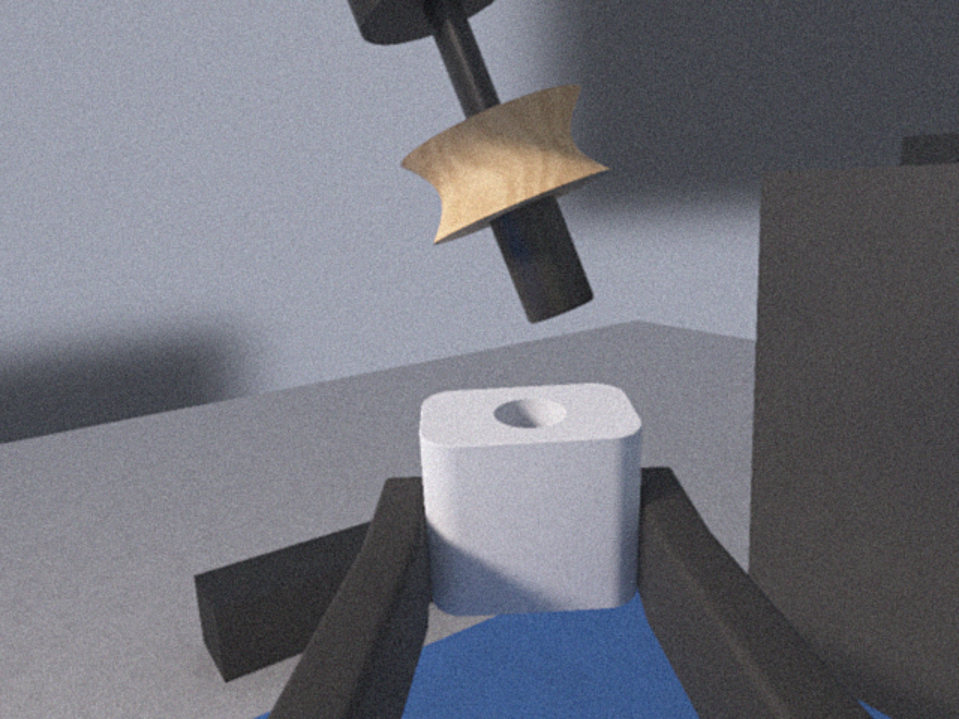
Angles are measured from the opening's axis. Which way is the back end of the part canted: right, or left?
It's canted left.

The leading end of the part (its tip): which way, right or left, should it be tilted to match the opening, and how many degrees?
Left, 21°

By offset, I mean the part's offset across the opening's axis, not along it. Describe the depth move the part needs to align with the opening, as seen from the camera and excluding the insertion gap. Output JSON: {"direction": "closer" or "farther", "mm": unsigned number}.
{"direction": "farther", "mm": 1.3}

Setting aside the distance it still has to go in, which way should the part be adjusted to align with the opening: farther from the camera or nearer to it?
Farther

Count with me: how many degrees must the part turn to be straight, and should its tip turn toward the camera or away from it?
12 degrees, away from the camera.

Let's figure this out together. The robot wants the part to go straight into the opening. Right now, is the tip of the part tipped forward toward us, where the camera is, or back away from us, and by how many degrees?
Forward toward us, 12 degrees.

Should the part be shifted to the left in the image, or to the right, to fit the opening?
It should be shifted to the left.

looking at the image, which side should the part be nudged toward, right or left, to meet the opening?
left
